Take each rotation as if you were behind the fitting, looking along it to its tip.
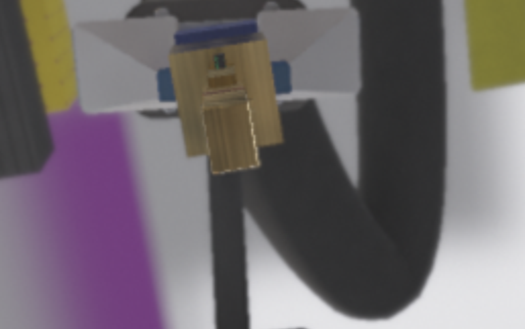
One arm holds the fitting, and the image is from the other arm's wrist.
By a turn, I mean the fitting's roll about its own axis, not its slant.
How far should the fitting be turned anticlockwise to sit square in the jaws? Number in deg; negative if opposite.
6
